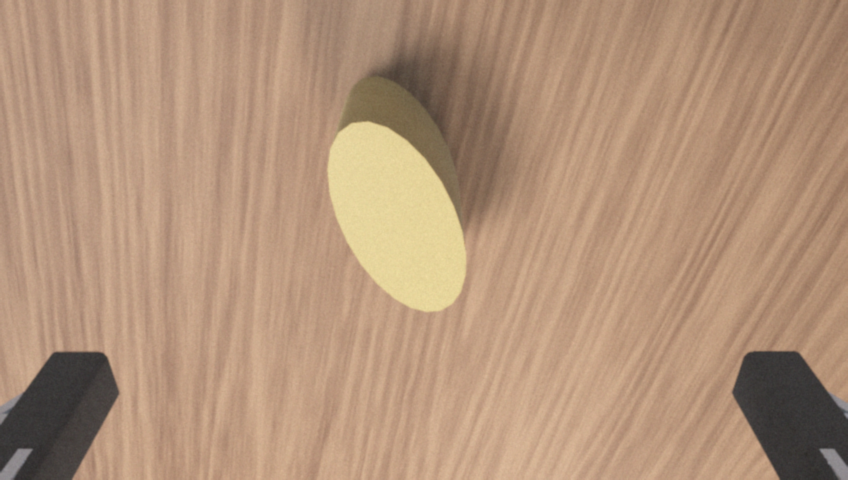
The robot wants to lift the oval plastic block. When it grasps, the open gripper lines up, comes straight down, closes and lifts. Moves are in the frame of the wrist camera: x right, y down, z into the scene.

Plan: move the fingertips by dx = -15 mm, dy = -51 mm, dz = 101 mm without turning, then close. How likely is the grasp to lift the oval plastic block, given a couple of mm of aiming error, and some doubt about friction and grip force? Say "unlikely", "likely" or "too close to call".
likely
